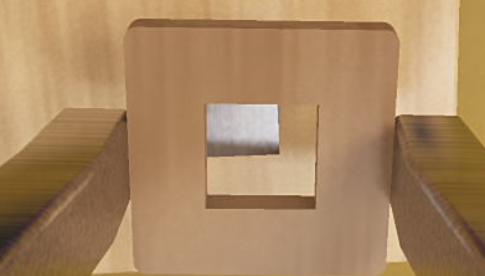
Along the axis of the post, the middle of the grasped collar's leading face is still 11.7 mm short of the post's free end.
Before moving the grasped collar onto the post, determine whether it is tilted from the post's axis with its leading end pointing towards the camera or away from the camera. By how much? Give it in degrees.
0°
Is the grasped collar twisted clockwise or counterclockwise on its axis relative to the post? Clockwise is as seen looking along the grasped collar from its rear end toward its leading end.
clockwise
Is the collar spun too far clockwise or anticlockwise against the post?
clockwise
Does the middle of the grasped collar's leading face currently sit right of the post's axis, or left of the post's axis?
right
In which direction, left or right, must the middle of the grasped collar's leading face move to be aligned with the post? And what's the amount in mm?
left, 4.6 mm
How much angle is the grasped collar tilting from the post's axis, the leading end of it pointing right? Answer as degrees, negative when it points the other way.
-1
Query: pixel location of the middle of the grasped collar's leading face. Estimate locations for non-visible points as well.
(261, 145)
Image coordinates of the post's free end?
(233, 114)
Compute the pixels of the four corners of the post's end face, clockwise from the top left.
(185, 74), (275, 70), (279, 154), (192, 158)
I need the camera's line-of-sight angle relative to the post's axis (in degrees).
20°
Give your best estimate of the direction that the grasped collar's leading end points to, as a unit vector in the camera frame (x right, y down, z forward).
[-0.02, -0.37, 0.93]
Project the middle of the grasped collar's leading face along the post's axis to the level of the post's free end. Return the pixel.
(262, 117)
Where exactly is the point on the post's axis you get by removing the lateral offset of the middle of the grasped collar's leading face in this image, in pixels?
(229, 142)
